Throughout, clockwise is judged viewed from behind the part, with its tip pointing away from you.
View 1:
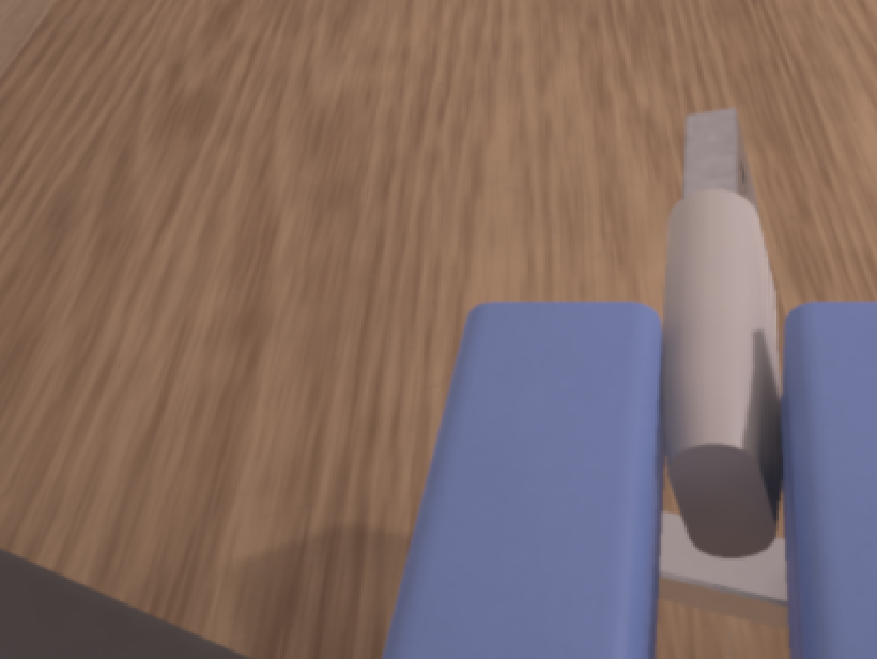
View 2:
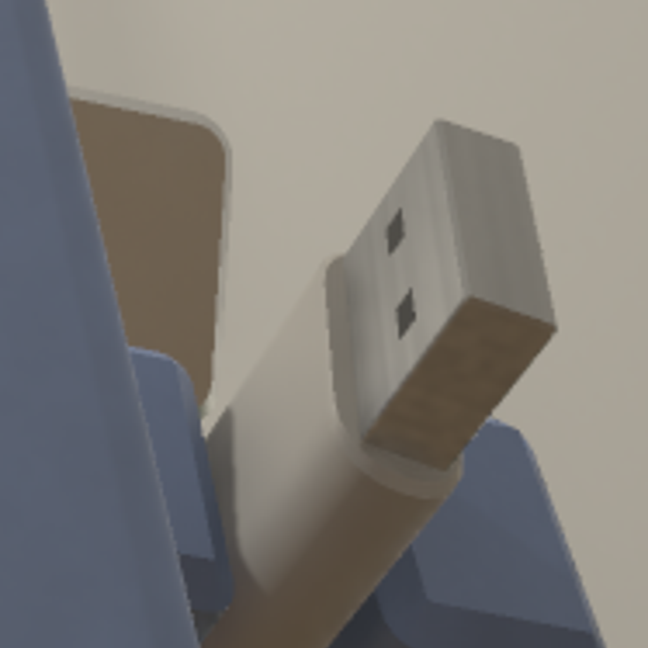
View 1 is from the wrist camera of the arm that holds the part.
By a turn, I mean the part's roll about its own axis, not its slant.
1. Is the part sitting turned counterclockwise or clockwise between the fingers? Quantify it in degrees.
11 degrees counterclockwise

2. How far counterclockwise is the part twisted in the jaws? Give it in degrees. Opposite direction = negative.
11
